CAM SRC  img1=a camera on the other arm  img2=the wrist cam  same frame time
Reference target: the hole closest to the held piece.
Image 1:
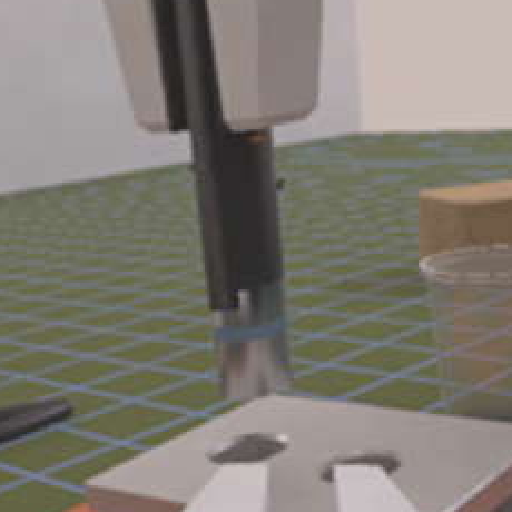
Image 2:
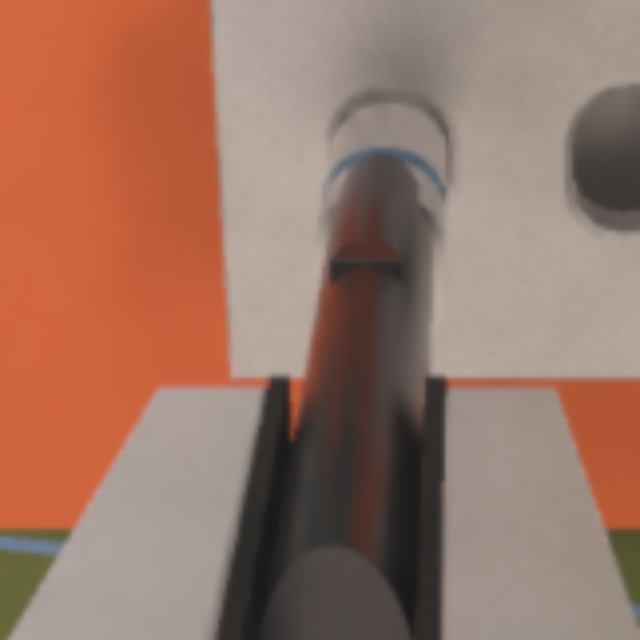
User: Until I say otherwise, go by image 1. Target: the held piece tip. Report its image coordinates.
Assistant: (257, 388)

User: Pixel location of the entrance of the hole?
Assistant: (249, 448)

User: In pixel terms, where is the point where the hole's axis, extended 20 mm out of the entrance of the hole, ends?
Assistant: (238, 343)

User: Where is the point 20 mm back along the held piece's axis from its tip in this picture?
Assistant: (246, 280)

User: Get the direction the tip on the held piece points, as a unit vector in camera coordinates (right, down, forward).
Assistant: [0.08, 0.92, 0.39]

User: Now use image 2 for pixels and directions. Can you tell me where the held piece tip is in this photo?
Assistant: (390, 174)

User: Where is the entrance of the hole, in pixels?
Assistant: (392, 165)

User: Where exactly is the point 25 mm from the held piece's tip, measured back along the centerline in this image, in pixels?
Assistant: (376, 306)

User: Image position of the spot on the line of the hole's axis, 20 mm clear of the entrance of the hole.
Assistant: (383, 259)

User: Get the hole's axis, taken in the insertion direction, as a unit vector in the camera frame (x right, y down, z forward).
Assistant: [0.00, -0.33, 0.95]

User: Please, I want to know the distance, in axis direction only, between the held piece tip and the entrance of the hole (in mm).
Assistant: 10.5

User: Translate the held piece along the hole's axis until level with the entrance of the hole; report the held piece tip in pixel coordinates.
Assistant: (394, 130)

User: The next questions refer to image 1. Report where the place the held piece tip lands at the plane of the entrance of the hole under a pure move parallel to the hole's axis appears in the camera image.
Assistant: (262, 442)

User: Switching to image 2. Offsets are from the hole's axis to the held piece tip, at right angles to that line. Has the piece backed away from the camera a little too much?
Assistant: No

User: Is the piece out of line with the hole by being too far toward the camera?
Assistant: Yes

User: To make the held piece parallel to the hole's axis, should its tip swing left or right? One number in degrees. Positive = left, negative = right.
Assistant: 0.0

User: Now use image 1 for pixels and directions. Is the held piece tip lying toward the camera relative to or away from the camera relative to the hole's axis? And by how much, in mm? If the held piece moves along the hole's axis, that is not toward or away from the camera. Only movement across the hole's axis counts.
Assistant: 2.9 mm away

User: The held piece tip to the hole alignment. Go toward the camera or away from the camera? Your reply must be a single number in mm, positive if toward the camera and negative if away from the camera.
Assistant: 2.9
